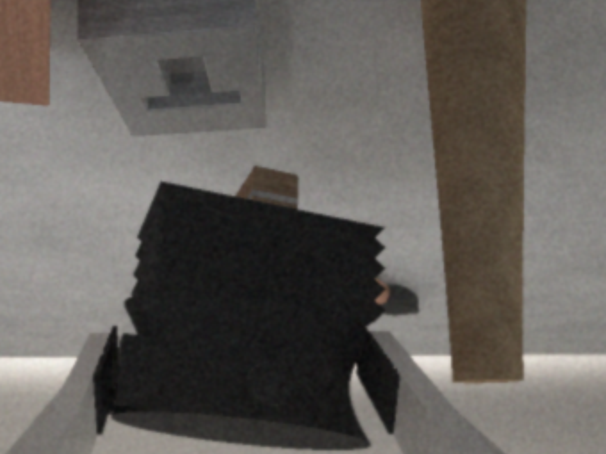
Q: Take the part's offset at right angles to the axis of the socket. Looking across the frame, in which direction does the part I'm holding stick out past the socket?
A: To the right.

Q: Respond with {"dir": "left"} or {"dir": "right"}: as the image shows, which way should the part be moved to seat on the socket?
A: {"dir": "left"}

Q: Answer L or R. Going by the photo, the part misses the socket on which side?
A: R

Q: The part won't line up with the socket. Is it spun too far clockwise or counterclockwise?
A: It's spun 23° too far clockwise.

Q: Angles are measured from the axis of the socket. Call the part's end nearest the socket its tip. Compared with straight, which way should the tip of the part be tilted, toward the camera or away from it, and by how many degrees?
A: Toward the camera, 11°

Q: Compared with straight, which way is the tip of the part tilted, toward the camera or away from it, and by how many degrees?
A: Away from the camera, 11°

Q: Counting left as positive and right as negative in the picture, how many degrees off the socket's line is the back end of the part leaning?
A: 4°

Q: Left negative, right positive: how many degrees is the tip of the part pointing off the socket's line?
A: 4°

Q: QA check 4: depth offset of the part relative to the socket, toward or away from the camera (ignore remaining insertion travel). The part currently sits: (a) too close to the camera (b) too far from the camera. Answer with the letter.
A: a
